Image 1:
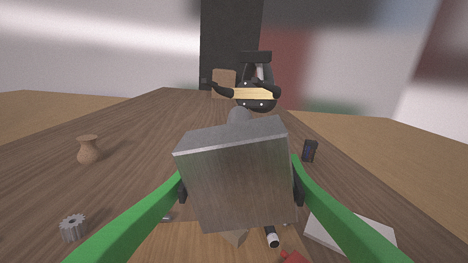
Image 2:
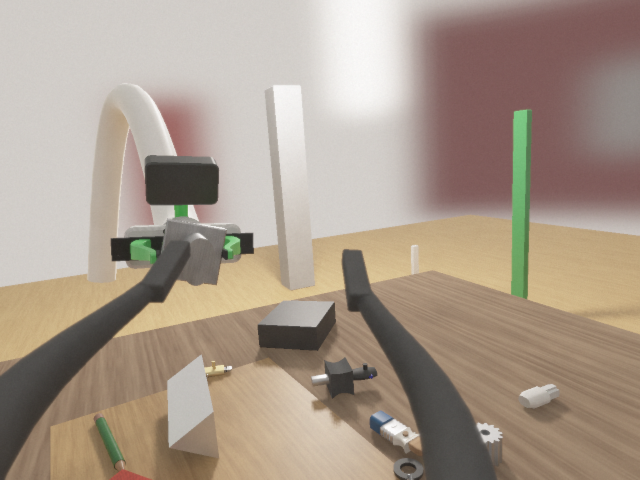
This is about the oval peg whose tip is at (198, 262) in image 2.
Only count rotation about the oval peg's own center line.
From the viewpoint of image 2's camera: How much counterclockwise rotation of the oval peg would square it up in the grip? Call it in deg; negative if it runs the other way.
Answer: 12.1
